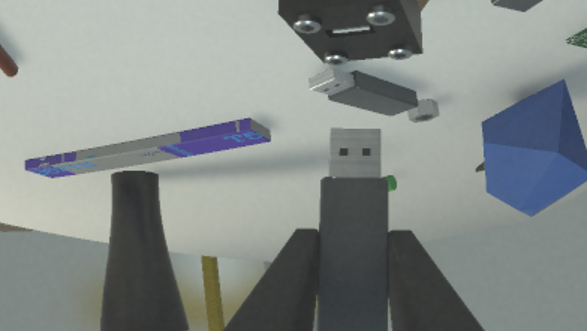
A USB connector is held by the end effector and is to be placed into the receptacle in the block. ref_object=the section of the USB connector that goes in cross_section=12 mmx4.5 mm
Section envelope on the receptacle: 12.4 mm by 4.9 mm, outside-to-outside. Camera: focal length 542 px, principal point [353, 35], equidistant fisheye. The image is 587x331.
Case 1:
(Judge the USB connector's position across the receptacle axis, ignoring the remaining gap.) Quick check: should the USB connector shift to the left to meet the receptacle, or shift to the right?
It should shift to the left.
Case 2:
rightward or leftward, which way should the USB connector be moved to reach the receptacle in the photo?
leftward
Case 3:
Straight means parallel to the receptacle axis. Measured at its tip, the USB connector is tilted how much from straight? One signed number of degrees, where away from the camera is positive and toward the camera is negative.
+2°
